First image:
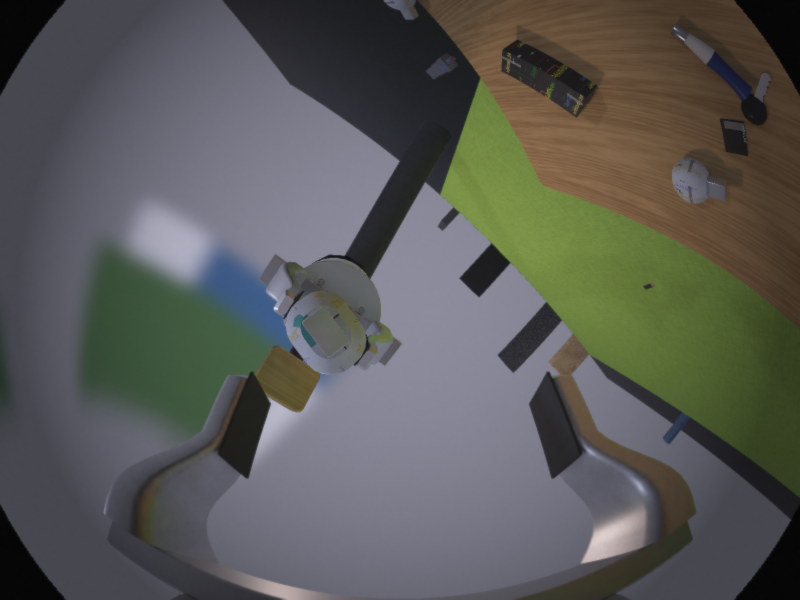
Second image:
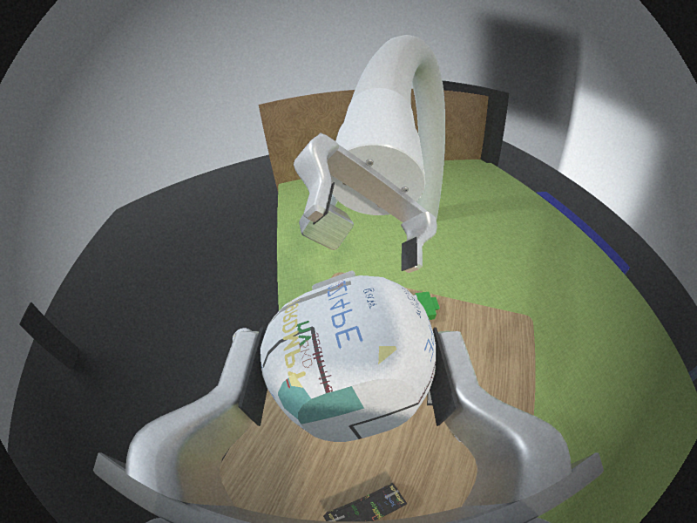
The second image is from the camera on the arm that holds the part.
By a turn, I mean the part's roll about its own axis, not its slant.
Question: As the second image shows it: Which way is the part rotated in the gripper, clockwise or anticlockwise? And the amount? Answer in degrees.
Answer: 19° anticlockwise

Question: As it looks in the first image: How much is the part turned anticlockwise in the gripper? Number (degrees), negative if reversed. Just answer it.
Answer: -19

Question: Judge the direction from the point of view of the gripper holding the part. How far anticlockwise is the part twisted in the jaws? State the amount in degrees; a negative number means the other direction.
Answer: +19
